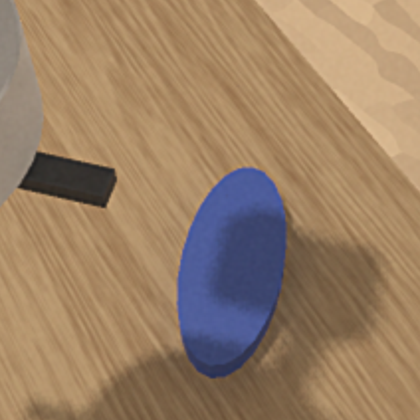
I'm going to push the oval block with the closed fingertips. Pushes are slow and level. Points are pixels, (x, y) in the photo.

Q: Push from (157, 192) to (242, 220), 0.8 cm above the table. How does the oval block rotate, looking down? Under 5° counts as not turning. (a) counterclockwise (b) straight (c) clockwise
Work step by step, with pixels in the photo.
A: In the photo, it goes mostly right.
The center of mass is at (232, 267).
The push's line passes above the center of mass.
Pushing right, above the center of mass, turns it clockwise.
Answer: c
